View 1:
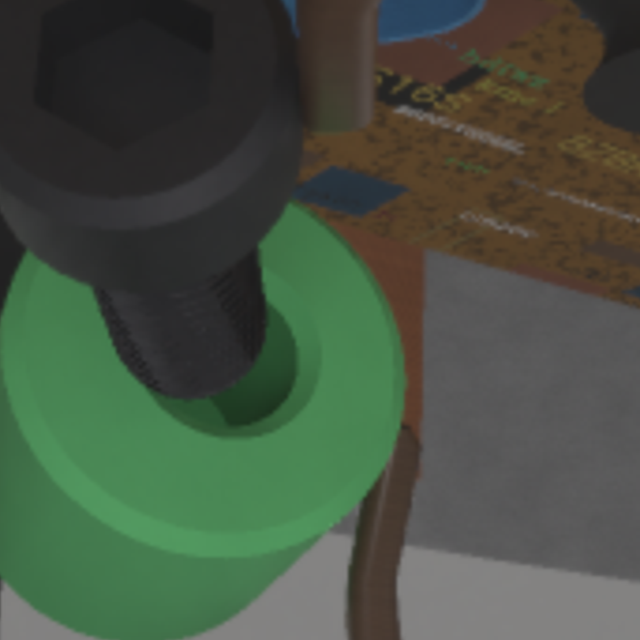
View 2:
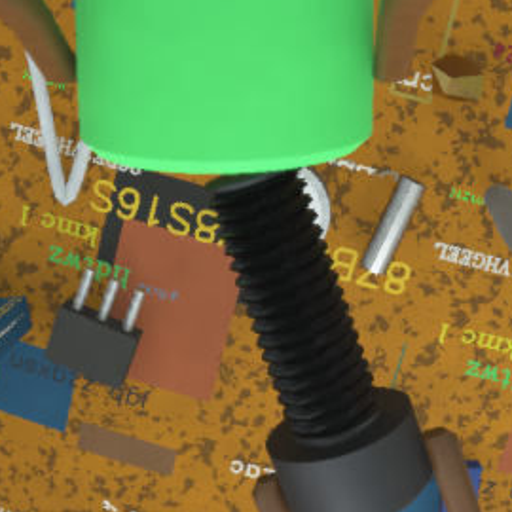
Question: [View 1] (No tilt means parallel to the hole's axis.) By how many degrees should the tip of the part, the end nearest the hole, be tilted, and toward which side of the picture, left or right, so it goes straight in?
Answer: 18° to the left
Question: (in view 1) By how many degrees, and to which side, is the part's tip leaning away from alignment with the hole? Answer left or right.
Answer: 18 degrees, right
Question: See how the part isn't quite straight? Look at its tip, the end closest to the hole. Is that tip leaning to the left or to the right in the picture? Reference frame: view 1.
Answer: Right
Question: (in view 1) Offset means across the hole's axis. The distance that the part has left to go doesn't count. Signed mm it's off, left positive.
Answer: 5.0 mm
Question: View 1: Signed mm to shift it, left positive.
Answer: -5.0 mm
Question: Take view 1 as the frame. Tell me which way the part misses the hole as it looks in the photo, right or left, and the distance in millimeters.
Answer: Left, 5.0 millimeters
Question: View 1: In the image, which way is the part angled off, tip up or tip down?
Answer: Tip up
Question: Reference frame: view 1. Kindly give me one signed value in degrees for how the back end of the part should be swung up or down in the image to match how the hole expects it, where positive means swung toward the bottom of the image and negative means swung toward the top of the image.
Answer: -5°
